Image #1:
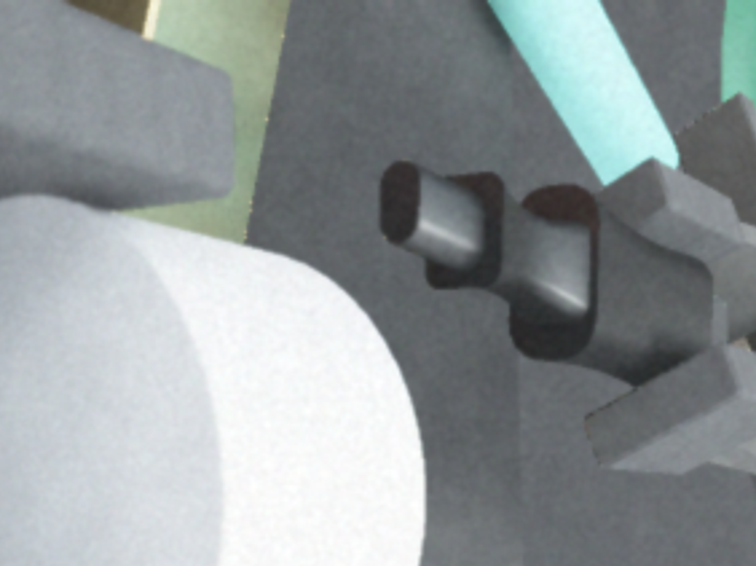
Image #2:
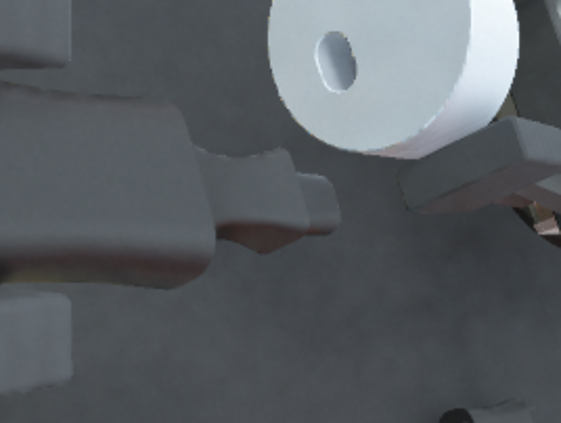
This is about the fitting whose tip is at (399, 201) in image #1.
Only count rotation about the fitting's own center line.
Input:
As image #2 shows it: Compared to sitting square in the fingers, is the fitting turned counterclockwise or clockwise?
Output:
Counterclockwise

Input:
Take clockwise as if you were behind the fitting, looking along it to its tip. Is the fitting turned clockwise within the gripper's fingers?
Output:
No

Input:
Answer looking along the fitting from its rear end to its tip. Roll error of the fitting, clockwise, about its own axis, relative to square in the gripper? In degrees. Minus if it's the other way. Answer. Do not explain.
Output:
-24
